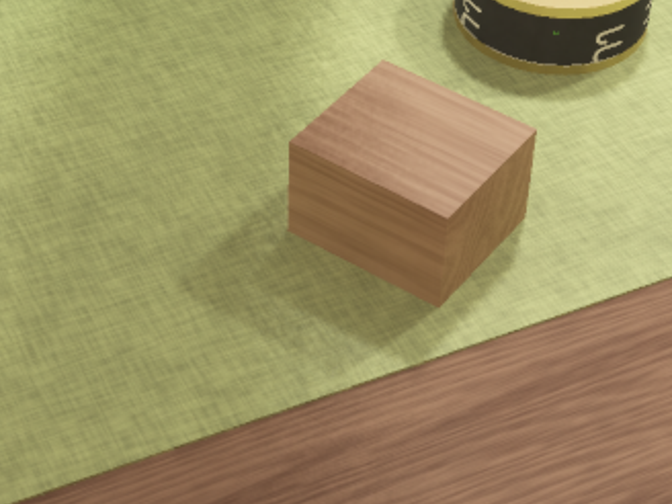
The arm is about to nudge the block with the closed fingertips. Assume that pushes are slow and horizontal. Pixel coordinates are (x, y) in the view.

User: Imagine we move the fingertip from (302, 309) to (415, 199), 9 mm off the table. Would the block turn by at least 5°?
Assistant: No.
